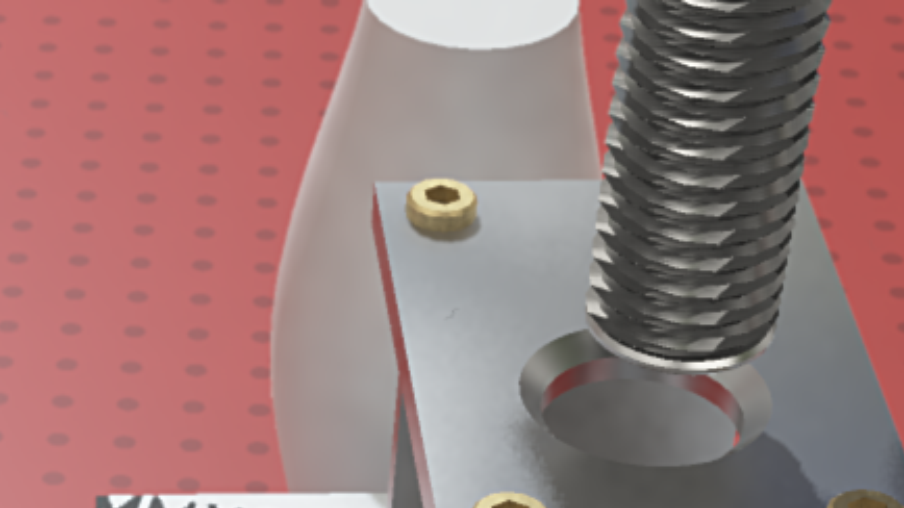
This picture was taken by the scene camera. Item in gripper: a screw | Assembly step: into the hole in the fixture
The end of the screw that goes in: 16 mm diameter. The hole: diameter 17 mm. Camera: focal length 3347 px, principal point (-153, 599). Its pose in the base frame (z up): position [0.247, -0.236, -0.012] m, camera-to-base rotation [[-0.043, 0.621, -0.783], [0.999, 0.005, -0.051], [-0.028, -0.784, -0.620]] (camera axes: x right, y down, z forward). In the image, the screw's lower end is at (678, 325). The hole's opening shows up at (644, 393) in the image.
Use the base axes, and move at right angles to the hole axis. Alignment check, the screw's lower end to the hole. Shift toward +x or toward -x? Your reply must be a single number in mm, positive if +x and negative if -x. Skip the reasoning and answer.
-1

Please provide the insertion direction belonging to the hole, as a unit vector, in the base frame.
[0.00, 0.00, -1.00]

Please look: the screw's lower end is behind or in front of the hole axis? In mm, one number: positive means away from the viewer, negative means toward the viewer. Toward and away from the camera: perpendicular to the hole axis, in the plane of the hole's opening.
-1

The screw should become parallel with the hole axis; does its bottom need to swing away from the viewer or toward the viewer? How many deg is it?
0.0 degrees

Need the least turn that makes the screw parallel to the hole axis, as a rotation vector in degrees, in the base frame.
[0, 0, 0]
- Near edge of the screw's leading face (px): (671, 373)
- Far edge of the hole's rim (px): (653, 338)
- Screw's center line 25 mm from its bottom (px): (718, 58)
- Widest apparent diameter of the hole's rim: 205 px
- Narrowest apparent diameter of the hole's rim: 112 px
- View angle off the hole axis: 55.8 degrees
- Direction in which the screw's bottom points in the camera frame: [0.03, 0.78, 0.62]
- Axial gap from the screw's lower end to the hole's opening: 8 mm
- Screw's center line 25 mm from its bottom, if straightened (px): (718, 58)
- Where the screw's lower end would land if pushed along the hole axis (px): (667, 402)
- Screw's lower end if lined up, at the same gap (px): (656, 316)
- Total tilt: 0.0 degrees
